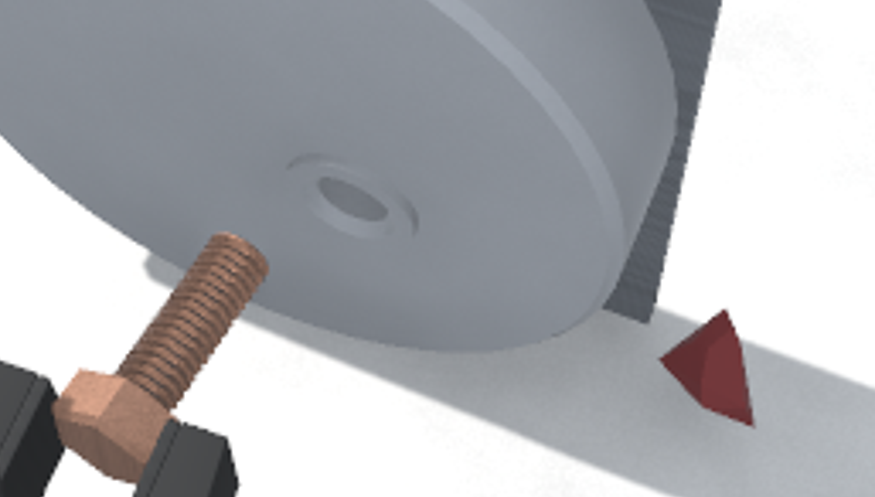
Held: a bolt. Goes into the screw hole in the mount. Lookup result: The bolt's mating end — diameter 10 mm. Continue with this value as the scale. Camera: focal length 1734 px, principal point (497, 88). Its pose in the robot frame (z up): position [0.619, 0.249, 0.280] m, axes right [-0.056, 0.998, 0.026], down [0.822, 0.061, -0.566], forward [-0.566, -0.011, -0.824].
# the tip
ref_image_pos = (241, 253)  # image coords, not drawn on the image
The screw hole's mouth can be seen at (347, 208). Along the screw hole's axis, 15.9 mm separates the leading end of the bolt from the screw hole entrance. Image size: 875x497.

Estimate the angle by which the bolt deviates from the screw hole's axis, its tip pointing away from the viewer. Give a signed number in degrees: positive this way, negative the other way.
2
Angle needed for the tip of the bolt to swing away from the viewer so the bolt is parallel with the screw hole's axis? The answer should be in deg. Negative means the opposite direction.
-2
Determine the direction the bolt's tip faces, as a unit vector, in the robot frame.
[-0.92, 0.39, -0.06]
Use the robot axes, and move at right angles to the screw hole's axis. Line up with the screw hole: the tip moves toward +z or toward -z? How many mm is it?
-z, 6.1 mm
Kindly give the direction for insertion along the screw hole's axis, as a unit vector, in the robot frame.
[-0.95, 0.32, 0.00]
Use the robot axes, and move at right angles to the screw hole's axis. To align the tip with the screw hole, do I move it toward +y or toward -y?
+y
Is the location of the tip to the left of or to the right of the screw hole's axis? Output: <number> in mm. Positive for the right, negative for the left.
-10.6
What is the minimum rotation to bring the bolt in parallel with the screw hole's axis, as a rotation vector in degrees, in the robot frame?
[1, 3, 5]
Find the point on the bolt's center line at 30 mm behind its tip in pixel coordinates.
(123, 422)
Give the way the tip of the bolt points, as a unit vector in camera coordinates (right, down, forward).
[0.44, -0.70, 0.56]
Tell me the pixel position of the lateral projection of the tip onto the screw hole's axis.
(301, 295)
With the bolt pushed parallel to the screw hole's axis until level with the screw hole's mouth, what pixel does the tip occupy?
(289, 167)
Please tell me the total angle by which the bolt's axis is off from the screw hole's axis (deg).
6°
